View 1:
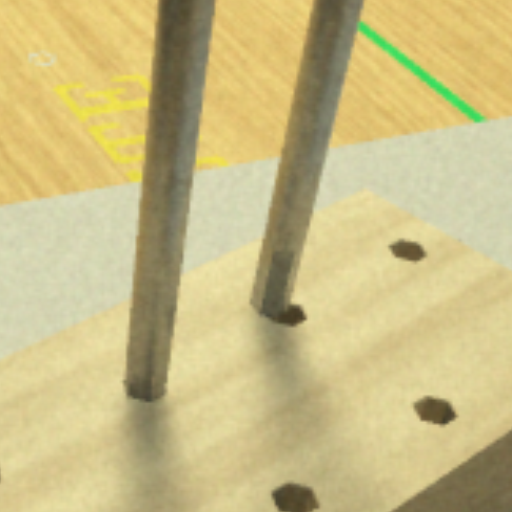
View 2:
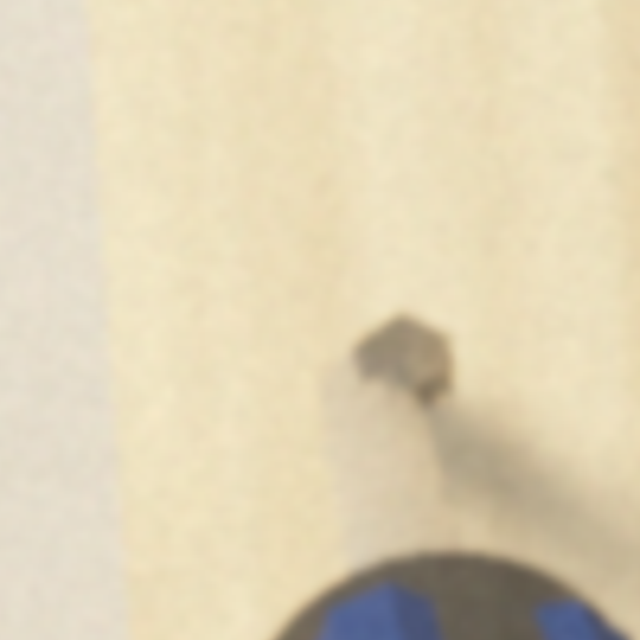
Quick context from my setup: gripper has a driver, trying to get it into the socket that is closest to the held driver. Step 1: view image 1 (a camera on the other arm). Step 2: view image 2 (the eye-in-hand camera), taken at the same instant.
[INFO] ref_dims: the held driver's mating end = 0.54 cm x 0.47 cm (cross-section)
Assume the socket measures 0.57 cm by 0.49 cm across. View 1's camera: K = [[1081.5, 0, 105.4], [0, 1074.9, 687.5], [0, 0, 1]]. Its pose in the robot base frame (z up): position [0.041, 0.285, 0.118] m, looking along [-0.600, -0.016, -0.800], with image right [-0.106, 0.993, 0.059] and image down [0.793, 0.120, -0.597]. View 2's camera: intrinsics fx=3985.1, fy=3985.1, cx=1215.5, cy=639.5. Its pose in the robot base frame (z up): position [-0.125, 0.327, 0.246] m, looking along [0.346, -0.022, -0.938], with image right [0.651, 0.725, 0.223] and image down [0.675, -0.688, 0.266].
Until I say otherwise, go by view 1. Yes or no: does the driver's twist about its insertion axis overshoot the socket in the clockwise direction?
No
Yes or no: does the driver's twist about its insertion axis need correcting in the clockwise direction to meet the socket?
Yes
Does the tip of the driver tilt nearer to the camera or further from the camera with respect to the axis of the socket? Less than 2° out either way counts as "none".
none
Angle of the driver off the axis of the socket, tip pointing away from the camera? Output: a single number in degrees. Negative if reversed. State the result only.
0.8
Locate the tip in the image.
(268, 307)
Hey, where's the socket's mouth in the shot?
(286, 313)
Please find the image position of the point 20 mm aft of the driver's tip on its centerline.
(301, 164)
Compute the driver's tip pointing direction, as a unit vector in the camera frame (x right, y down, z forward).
[-0.07, 0.58, 0.81]
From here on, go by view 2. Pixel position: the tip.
(366, 392)
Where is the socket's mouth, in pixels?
(406, 366)
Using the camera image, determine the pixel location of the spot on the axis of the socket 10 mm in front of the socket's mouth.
(413, 405)
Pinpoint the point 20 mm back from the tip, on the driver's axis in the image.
(385, 478)
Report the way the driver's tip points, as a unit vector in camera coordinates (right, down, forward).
[-0.25, -0.26, 0.93]
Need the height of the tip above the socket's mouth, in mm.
0.2
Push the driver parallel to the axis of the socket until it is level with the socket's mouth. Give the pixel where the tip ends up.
(366, 392)
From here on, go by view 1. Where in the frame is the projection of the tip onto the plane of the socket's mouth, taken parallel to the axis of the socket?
(268, 309)
